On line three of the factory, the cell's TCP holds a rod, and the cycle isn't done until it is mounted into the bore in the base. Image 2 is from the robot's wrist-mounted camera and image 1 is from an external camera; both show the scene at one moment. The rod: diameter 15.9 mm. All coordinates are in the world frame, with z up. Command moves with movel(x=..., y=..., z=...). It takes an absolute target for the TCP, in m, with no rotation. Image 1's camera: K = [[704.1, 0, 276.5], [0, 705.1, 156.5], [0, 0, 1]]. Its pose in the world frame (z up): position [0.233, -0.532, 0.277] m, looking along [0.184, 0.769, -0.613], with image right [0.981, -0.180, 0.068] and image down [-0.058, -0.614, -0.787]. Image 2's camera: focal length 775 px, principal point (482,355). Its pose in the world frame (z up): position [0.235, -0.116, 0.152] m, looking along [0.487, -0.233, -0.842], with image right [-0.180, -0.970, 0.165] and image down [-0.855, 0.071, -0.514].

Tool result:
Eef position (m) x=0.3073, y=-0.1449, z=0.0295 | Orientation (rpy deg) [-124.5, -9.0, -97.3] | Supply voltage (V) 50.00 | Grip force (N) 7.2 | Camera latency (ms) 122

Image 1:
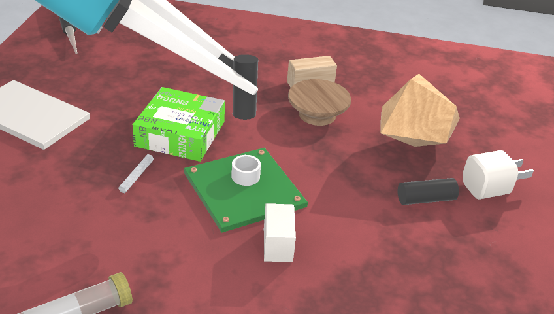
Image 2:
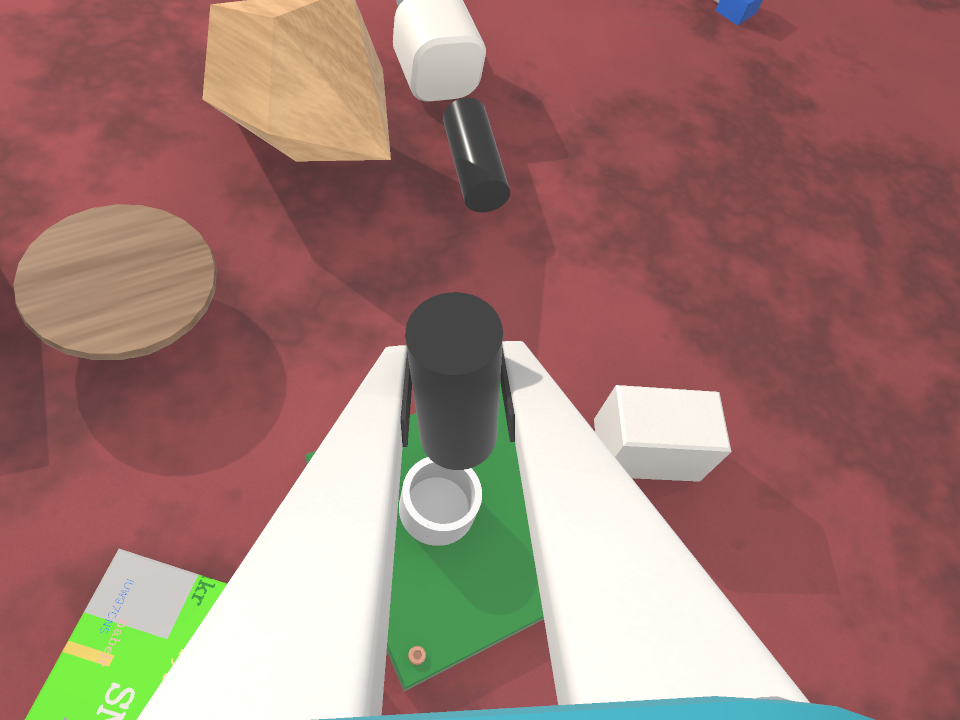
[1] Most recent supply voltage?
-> 50.00 V
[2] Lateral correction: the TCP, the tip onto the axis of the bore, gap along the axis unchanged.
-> movel(x=0.3102, y=-0.1471, z=0.0295)
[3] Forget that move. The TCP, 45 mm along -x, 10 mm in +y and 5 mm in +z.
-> movel(x=0.2623, y=-0.1349, z=0.0345)
